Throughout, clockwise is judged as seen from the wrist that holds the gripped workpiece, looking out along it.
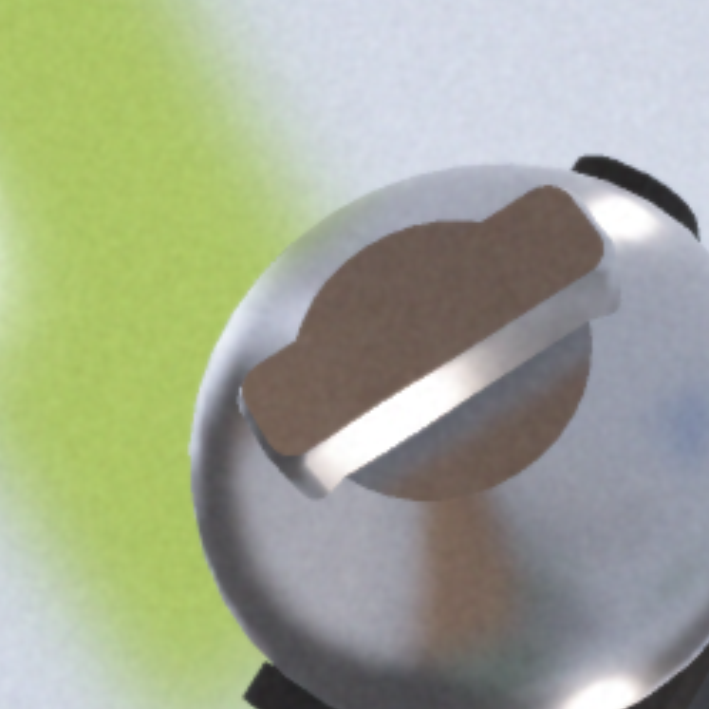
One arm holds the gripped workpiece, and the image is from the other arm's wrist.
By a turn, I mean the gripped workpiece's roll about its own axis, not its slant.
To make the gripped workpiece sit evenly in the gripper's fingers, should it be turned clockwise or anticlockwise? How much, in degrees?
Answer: 27 degrees clockwise
